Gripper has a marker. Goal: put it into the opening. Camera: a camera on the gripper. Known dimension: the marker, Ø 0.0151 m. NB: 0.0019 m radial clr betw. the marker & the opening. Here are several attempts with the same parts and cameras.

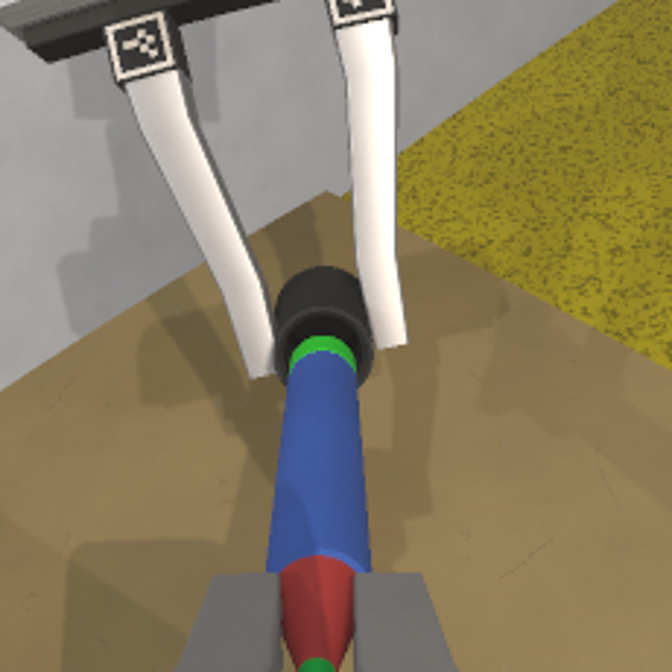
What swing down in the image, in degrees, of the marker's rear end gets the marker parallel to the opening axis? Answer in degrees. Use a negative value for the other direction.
0
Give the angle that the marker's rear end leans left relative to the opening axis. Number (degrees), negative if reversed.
0
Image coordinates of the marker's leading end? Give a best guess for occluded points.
(322, 366)
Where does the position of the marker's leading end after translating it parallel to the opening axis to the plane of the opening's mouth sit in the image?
(323, 355)
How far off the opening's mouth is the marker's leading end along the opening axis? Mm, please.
Can't tell exactly when looking along the axis: about 3 to 33 mm. A side view would settle it.

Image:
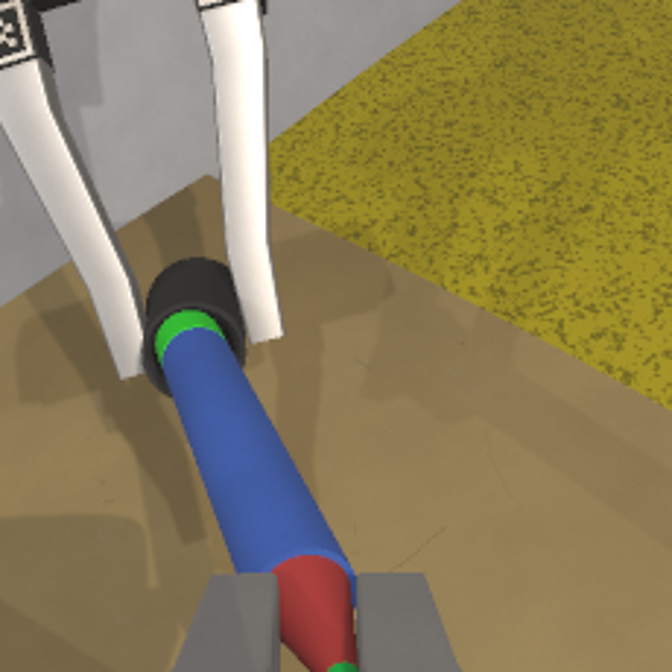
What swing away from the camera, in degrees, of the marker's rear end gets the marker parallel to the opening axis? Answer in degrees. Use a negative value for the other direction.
-1
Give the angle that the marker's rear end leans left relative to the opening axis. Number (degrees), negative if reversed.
-9
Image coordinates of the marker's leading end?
(188, 341)
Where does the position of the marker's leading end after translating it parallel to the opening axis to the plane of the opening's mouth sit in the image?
(188, 340)
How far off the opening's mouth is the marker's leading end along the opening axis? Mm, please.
Can't tell exactly from this far: about 0 to 23 mm. A closer look would help.

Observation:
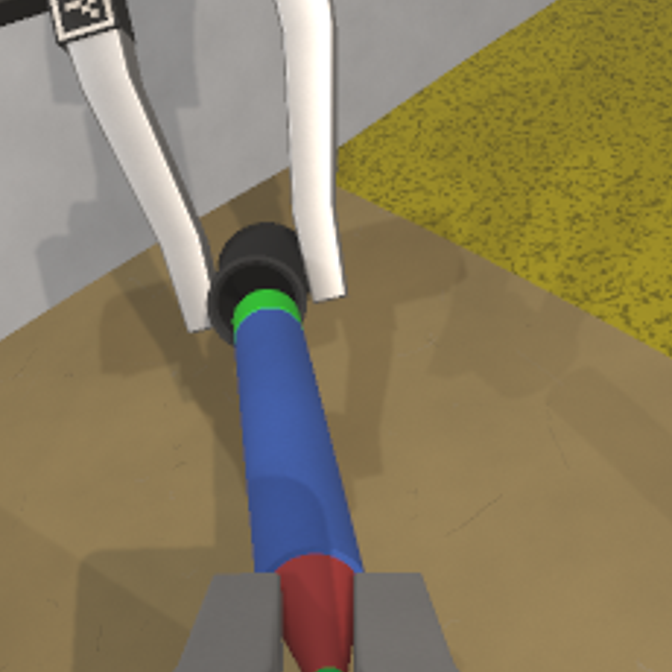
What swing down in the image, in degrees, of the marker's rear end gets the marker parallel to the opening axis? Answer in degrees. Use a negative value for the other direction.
-5
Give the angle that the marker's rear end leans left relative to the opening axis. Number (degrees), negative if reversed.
-6
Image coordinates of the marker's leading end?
(266, 320)
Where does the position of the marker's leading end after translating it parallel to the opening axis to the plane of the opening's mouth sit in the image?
(269, 305)
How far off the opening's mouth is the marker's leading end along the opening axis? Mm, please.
Can't tell exactly when looking along the axis: about 9 to 39 mm. A side view would settle it.

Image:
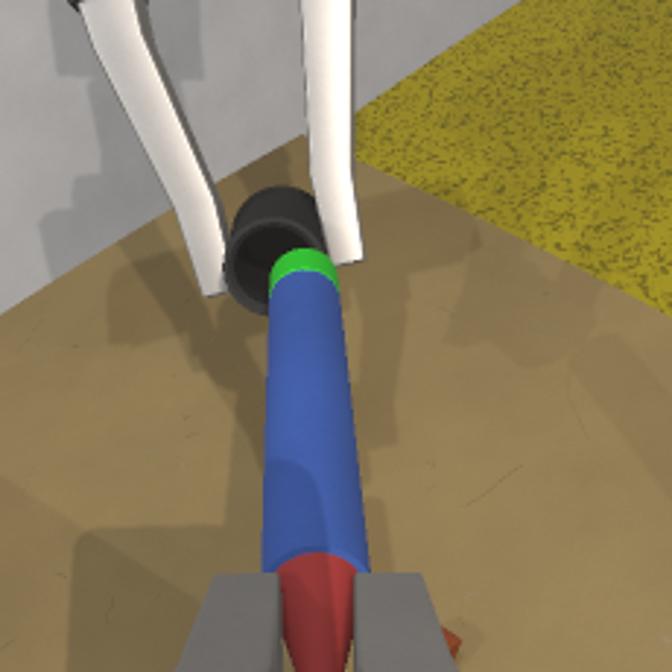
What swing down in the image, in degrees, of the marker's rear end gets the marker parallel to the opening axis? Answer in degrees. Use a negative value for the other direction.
-8
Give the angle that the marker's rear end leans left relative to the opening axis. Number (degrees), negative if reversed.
-2
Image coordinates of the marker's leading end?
(303, 278)
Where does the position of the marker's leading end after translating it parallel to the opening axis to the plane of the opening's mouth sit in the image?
(305, 268)
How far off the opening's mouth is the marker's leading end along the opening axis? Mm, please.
Can't tell exactly when looking along the axis: about 5 to 34 mm. A side view would settle it.

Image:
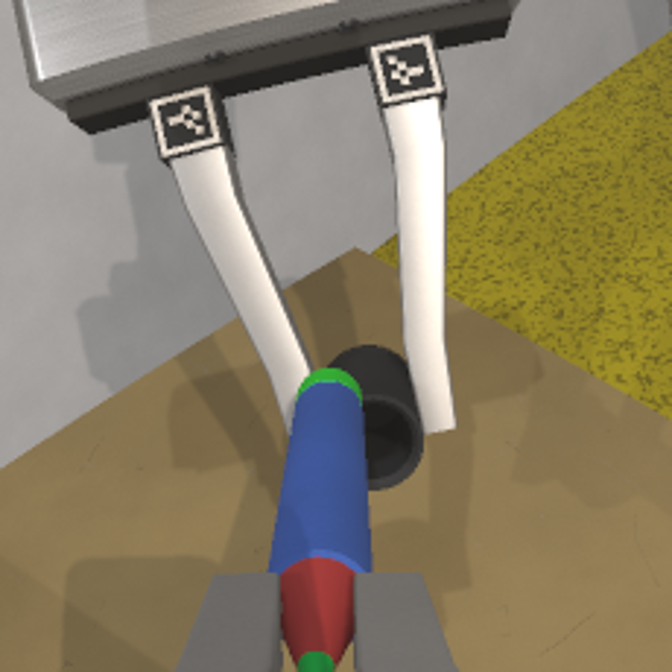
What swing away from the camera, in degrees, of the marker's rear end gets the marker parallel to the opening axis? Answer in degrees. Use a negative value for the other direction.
2
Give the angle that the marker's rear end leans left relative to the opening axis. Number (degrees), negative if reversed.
0
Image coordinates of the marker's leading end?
(329, 398)
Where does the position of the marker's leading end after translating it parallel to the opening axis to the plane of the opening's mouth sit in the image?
(329, 396)
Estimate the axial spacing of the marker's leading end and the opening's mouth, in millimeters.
2 mm
